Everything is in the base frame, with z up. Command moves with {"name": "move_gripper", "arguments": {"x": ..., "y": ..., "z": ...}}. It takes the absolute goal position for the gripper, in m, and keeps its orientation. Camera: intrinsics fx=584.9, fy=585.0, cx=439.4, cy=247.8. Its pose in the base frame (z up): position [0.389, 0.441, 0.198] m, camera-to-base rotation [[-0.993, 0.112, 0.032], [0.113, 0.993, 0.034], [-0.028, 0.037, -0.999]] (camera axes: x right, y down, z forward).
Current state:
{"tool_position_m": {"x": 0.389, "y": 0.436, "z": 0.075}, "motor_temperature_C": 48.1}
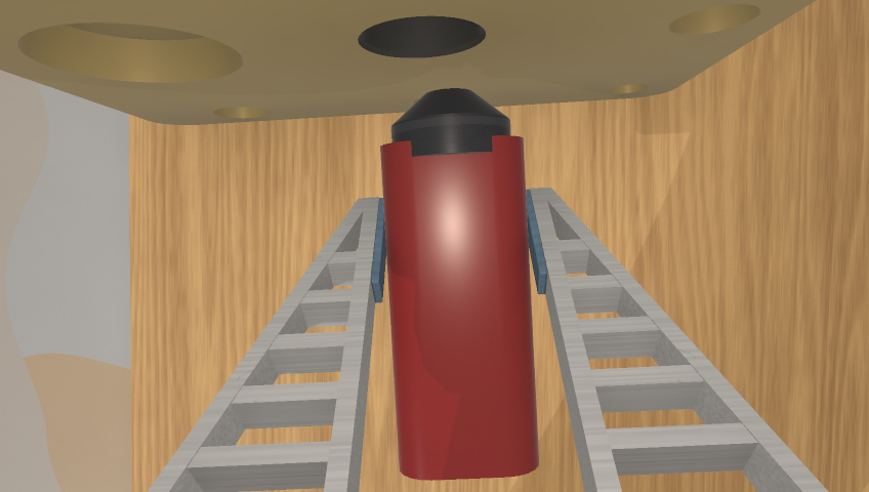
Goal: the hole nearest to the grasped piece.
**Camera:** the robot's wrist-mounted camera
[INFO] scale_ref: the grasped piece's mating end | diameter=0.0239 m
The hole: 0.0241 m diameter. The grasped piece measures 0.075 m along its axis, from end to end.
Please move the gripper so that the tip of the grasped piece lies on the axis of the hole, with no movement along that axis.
{"name": "move_gripper", "arguments": {"x": 0.394, "y": 0.436, "z": 0.073}}
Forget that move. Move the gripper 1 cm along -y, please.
{"name": "move_gripper", "arguments": {"x": 0.389, "y": 0.426, "z": 0.075}}
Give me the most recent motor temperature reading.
48.1 C
